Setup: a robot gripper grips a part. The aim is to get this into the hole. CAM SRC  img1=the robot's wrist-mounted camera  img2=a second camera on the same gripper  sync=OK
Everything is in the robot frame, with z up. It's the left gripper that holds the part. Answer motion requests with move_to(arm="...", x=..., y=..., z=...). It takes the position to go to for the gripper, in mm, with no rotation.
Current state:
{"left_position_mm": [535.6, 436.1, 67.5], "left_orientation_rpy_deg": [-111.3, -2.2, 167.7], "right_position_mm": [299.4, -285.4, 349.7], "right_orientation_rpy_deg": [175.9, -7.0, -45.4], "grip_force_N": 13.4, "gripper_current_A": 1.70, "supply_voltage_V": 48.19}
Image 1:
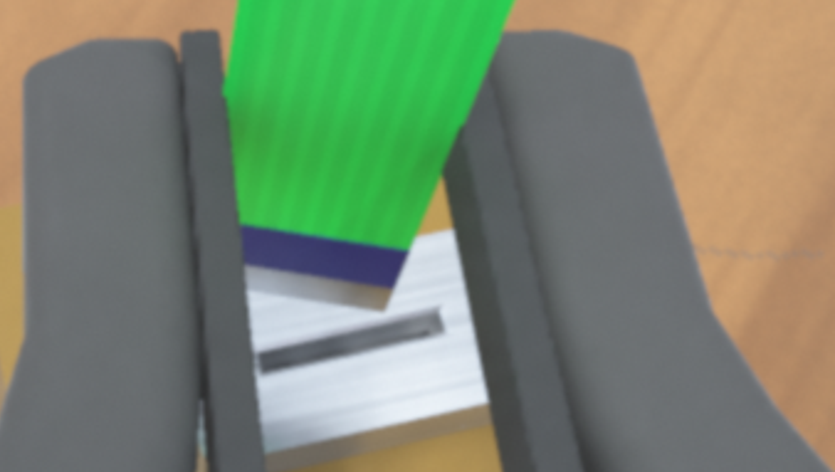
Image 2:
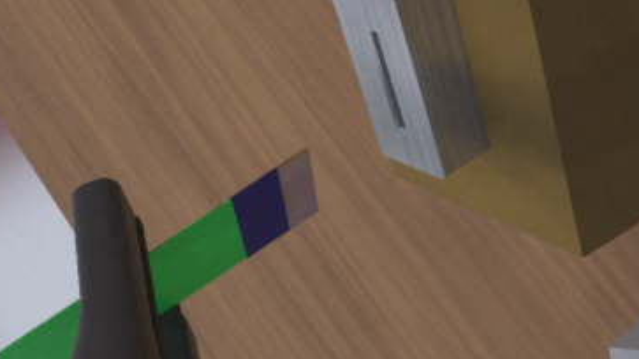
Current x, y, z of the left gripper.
[535.6, 436.1, 67.5]
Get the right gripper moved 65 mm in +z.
move_to(arm="right", x=299.4, y=-285.4, z=414.7)
